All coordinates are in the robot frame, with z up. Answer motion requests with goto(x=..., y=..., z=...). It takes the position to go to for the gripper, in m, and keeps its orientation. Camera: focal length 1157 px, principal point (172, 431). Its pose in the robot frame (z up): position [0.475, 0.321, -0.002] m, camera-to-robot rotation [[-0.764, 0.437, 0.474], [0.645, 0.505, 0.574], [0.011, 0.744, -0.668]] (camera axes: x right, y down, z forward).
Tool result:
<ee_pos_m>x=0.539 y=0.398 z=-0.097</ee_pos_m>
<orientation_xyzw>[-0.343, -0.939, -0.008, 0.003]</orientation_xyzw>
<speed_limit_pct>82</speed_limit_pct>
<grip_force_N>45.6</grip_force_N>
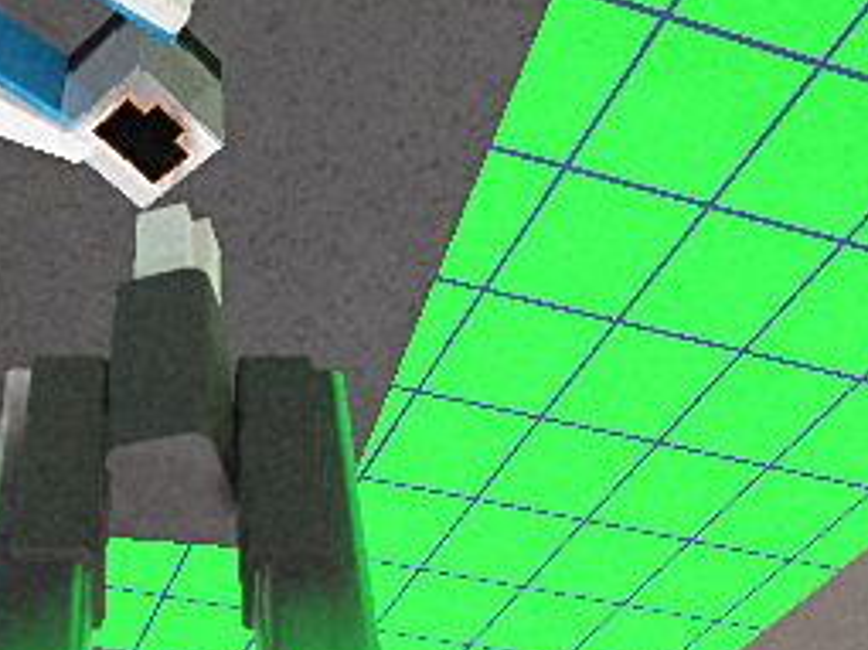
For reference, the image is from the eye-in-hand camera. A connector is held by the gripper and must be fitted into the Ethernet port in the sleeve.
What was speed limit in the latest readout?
82%

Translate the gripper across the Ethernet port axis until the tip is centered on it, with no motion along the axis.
goto(x=0.538, y=0.389, z=-0.097)

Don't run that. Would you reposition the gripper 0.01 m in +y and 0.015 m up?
goto(x=0.539, y=0.408, z=-0.082)
